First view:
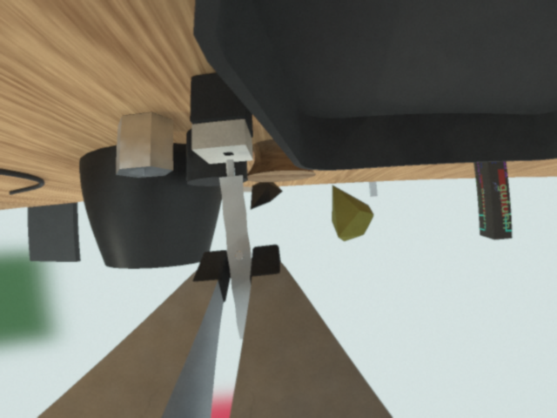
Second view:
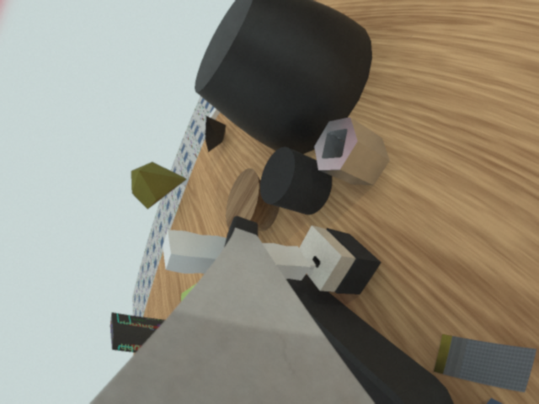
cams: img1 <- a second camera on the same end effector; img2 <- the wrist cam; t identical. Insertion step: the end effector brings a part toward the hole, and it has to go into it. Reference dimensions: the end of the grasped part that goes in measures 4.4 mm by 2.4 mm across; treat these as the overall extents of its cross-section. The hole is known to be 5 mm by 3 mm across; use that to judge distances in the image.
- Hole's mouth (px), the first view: x=228, y=153
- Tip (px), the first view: x=229, y=161
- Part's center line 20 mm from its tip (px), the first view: x=236, y=224
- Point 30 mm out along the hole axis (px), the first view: x=233, y=247
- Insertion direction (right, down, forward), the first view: [-0.06, -1.00, 0.04]
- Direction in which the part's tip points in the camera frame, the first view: [-0.12, -0.99, 0.08]
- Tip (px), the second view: x=311, y=263
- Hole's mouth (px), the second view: x=316, y=261
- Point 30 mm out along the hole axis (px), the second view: x=249, y=250
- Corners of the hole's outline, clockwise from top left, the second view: x=314, y=254, x=321, y=262, x=317, y=268, x=311, y=261
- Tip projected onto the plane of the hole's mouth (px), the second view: x=317, y=264
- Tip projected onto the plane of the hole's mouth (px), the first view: x=229, y=153
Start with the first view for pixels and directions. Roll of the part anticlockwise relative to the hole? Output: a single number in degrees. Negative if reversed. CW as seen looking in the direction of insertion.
-7.9
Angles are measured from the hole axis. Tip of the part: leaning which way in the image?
Left
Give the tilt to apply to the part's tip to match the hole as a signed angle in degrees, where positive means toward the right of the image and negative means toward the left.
+2.9°
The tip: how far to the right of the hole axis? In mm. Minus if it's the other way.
0.3
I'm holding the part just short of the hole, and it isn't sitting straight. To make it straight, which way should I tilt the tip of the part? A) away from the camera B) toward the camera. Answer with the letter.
B
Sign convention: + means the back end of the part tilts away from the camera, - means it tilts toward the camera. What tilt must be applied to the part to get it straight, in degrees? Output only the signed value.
+2.3
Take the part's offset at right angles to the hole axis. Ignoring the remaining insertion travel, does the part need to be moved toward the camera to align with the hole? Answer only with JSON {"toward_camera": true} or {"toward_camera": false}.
{"toward_camera": false}
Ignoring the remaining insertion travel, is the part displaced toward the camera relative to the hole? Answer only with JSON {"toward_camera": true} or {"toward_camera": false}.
{"toward_camera": true}
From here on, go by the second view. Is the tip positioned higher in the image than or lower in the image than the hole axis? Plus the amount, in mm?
1.1 mm lower
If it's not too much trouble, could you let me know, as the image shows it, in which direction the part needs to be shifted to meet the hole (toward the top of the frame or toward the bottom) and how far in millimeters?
Toward the top of the frame, 1.1 mm
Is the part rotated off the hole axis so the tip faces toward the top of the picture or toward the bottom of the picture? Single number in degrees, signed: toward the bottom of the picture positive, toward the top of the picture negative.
-3.7
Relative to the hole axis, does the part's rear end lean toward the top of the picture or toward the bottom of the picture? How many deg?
3.7 deg down
